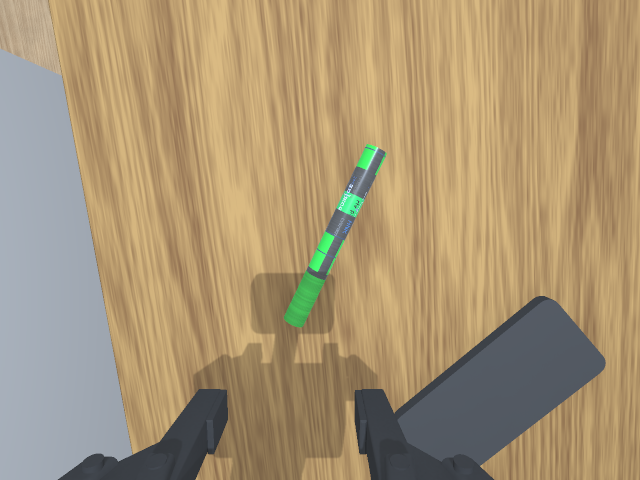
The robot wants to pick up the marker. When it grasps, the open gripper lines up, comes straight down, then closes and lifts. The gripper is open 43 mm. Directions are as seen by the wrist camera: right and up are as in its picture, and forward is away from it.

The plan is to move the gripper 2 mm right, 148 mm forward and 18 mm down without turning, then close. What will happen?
The fingers miss it, and close on air.

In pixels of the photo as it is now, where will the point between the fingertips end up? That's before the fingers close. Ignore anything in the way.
[310, 336]
